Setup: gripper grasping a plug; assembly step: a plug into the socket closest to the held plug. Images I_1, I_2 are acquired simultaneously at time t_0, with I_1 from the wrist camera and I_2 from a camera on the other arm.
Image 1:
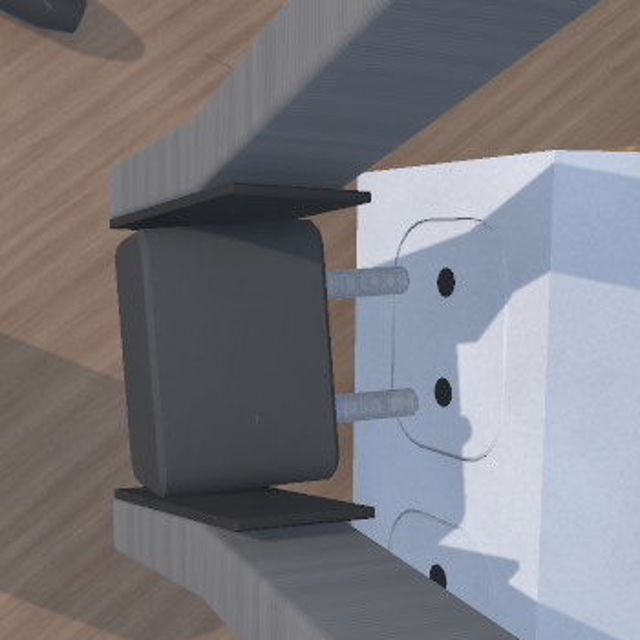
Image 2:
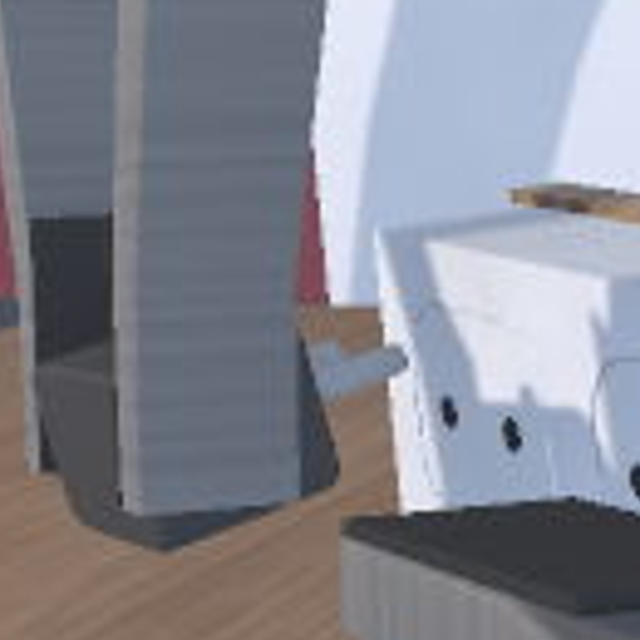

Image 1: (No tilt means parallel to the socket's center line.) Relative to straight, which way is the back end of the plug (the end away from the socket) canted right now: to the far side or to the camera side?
Far side
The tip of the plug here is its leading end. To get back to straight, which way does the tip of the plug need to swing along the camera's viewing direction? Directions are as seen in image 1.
Away from the camera
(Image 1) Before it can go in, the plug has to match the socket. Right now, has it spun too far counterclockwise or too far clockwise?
counterclockwise
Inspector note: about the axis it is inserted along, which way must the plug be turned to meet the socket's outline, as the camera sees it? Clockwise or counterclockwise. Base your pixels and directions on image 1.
clockwise
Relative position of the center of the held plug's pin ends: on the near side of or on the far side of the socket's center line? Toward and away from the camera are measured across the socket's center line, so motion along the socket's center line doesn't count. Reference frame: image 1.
Near side
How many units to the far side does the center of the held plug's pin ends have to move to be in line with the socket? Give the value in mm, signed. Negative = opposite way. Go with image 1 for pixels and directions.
+13.0
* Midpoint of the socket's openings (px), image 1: (444, 337)
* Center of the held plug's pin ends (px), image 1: (409, 340)
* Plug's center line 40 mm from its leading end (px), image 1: (157, 362)
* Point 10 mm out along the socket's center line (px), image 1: (394, 340)
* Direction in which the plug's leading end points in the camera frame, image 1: [0.98, -0.08, 0.19]
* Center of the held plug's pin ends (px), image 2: (370, 354)
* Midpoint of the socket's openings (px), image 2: (479, 423)
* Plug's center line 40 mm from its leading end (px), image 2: (114, 449)
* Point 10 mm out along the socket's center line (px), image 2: (418, 437)
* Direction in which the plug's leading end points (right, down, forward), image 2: [0.84, -0.29, 0.46]
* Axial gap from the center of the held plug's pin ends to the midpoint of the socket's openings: 15.6 mm
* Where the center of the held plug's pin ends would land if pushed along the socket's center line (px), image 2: (467, 334)
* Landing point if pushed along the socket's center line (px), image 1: (492, 336)
